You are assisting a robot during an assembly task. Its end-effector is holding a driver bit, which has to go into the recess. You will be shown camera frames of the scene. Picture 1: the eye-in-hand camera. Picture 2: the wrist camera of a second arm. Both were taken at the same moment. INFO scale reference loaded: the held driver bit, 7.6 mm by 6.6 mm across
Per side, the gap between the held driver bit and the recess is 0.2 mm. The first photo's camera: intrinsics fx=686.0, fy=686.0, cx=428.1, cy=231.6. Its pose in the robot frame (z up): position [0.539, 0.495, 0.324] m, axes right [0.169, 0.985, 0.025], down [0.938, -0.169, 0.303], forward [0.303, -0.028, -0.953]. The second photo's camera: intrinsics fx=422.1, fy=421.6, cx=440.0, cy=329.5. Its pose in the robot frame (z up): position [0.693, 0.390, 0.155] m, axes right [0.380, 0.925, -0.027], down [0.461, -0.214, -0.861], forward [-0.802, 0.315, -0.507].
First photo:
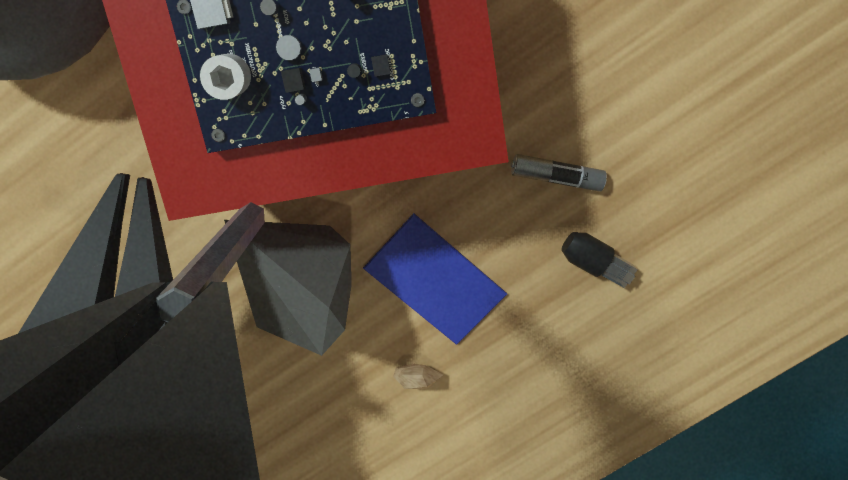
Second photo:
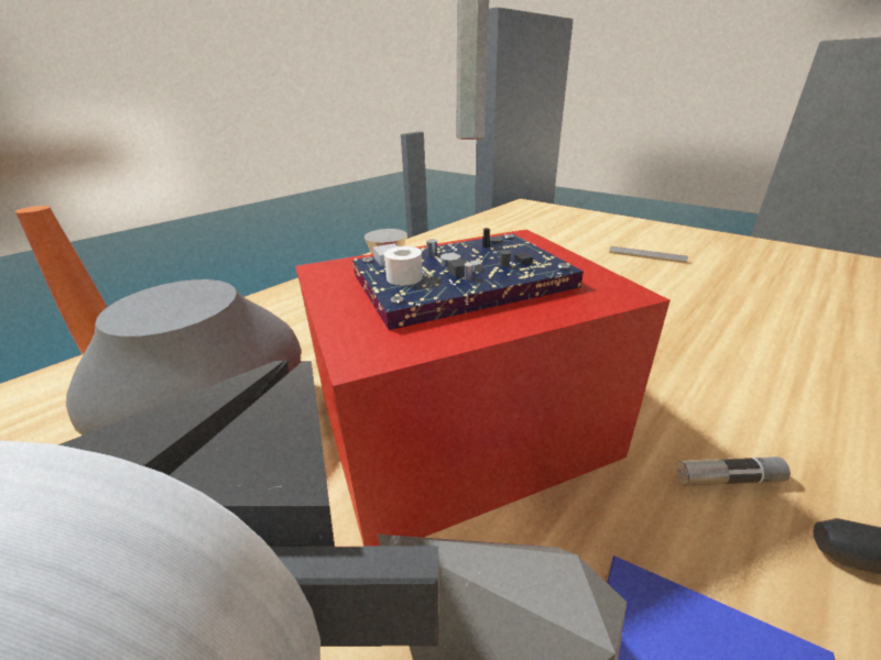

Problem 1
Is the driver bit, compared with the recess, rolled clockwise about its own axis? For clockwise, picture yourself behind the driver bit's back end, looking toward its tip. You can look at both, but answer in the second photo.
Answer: Yes
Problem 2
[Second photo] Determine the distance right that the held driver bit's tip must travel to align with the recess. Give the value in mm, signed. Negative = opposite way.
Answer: -22
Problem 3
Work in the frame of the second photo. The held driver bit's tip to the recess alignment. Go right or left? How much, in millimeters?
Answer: Left, 22 mm
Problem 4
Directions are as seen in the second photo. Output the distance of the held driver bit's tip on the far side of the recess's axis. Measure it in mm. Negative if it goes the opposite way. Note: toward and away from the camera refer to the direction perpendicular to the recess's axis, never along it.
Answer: -30
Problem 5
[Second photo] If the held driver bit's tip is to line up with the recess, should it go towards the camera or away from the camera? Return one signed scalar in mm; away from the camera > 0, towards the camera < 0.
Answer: 30
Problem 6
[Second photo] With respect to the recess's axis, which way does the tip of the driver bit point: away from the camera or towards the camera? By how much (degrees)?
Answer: Towards, 3°
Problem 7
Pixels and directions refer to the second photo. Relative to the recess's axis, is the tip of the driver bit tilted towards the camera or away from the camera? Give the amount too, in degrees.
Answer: Towards, 3°
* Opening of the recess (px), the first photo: (222, 77)
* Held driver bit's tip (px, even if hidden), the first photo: (252, 215)
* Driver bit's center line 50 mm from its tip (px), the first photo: (205, 272)
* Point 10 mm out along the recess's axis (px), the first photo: (213, 80)
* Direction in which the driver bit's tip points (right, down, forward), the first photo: [-0.06, -0.26, 0.96]
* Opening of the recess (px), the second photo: (402, 252)
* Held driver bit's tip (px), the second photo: (469, 139)
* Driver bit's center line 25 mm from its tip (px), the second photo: (472, 23)
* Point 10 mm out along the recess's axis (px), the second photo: (400, 226)
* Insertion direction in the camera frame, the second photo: [0.03, 0.86, 0.51]
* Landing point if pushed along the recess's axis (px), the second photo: (468, 283)
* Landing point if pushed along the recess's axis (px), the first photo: (279, 180)
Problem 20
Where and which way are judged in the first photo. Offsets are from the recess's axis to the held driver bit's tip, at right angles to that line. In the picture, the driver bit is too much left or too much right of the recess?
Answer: Too much right
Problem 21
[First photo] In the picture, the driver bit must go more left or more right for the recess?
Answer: More left
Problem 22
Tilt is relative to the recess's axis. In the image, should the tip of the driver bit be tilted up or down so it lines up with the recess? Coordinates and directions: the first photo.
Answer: up
